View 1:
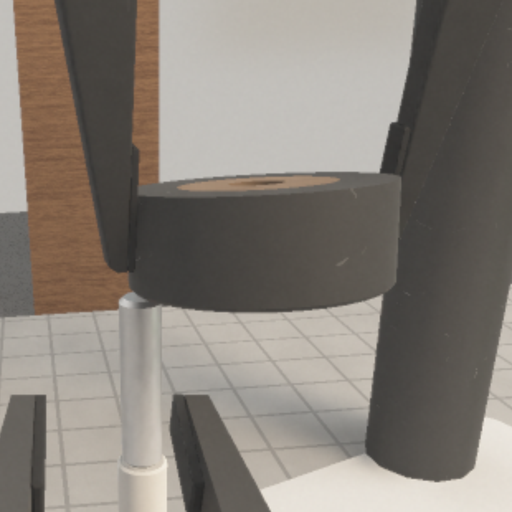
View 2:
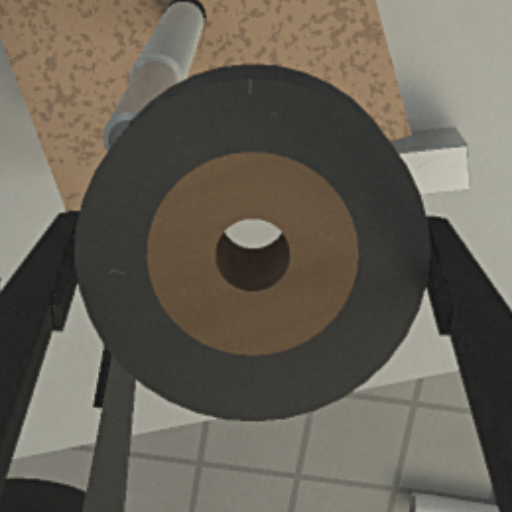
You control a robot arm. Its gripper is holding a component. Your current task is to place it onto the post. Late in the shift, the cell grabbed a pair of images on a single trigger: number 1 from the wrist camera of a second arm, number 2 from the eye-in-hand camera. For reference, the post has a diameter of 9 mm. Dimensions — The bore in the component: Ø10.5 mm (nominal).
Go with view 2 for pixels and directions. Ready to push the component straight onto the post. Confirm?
Not yet. Swing the component's rear end 6° away from the camera, pivoting on its leading end. Move the component 0.022 m left and 0.007 m towards the camera. Then guide it straight on.
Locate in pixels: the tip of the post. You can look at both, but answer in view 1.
(140, 296)
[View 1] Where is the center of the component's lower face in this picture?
(256, 282)
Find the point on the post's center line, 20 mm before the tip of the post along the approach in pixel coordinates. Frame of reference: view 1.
(139, 199)
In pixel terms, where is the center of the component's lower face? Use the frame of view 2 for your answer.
(253, 216)
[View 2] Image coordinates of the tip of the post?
(129, 140)
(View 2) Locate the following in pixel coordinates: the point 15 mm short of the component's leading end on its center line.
(252, 246)
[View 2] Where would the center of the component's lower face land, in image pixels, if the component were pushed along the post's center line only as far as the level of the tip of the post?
(253, 206)
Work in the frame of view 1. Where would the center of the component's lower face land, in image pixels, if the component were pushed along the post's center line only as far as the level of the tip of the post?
(255, 302)
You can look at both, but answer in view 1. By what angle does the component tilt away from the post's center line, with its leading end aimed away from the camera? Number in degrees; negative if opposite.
-6
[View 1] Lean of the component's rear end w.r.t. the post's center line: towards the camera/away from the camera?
away
